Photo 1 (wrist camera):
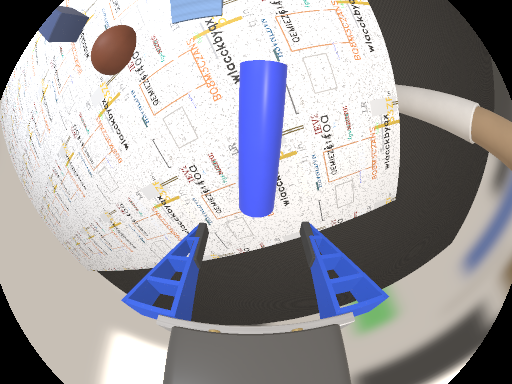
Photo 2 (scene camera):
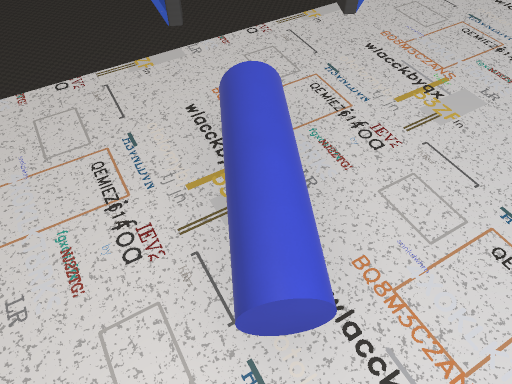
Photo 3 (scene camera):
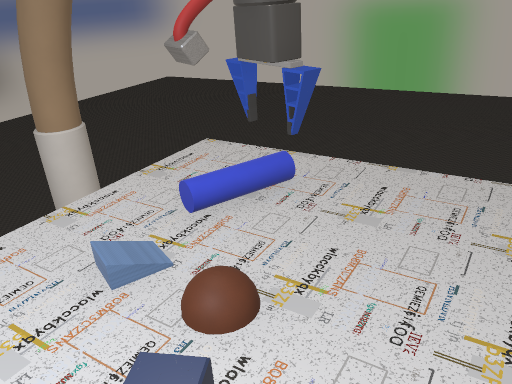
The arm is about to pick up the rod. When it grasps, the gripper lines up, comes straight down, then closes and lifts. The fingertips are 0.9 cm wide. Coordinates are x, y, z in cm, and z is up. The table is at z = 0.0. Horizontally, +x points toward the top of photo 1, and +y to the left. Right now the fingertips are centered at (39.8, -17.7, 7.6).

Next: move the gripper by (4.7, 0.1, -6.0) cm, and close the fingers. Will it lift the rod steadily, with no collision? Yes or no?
Yes
